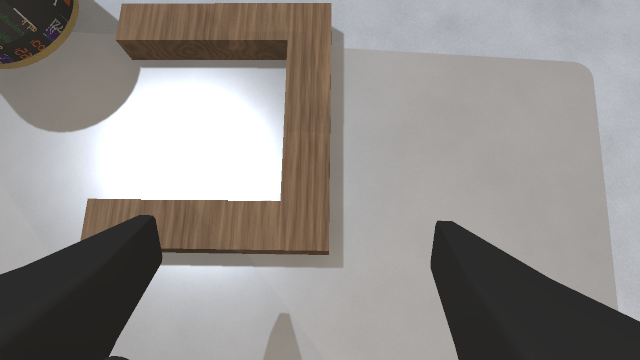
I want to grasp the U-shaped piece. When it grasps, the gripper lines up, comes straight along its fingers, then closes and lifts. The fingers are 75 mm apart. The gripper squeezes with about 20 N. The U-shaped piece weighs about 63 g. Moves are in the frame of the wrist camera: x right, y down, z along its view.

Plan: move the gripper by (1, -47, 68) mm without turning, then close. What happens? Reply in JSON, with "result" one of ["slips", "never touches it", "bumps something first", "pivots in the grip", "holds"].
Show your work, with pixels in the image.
Open fingertips: (220, 110) and (391, 112)
Their height above the table: 23 mm
Way in: clear.
Between the pads: nothing. They close 1 mm short of it.
Answer: {"result": "never touches it"}

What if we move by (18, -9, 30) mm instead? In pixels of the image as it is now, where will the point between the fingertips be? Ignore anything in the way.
(351, 202)

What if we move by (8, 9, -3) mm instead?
(325, 276)
